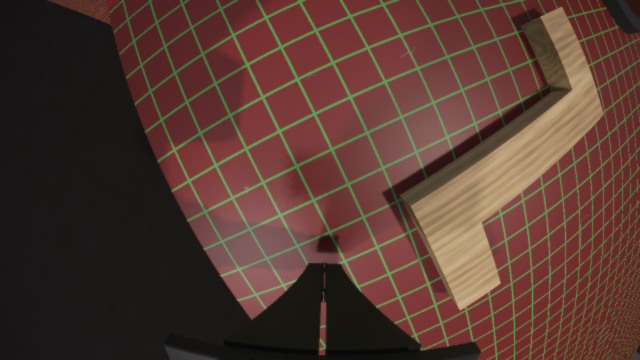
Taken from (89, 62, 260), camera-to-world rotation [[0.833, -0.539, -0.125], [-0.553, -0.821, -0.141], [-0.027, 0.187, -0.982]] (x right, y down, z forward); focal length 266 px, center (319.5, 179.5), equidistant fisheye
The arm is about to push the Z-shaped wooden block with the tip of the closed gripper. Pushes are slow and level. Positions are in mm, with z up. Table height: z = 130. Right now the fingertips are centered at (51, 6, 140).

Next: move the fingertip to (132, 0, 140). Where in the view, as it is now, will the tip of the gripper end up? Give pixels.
(463, 190)

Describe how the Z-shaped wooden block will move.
It slides along with almost no turn.

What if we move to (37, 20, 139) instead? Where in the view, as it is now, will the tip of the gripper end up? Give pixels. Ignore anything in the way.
(285, 259)

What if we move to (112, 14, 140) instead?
(420, 189)
